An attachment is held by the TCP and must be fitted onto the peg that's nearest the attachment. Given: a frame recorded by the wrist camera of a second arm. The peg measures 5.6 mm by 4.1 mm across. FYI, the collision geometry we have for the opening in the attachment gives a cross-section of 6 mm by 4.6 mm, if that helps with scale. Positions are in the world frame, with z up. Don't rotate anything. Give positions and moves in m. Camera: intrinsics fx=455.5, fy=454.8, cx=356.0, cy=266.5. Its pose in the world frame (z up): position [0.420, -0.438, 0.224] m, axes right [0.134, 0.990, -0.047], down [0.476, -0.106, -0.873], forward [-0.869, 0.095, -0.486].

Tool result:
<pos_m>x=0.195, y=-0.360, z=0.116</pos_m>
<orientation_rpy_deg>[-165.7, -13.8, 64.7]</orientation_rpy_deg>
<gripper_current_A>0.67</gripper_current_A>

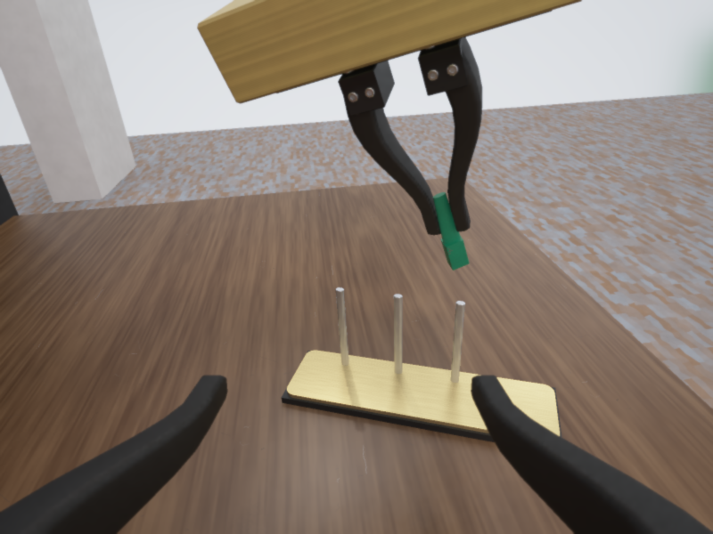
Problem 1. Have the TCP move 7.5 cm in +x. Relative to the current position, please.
x=0.075, y=0.000, z=0.000
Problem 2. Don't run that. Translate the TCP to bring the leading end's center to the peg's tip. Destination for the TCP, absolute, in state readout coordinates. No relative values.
x=0.197, y=-0.358, z=0.089
